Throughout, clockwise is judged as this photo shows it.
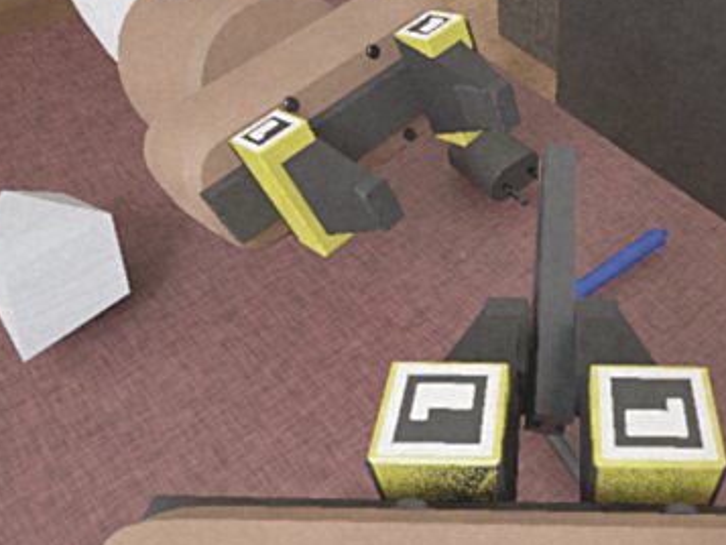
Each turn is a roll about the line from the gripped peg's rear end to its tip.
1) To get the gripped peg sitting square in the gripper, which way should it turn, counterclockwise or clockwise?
counterclockwise
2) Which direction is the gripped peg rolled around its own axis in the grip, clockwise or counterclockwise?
clockwise
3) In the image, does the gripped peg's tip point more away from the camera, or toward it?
away
